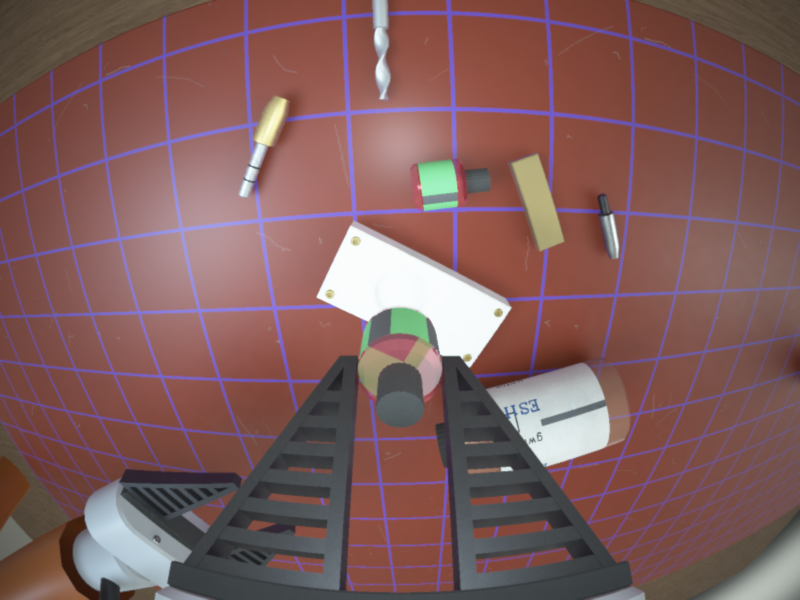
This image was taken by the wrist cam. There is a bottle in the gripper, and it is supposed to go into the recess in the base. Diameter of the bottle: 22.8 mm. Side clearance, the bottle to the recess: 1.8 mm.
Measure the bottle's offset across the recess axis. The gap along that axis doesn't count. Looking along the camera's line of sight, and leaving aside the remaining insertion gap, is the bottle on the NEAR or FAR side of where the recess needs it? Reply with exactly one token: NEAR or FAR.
NEAR
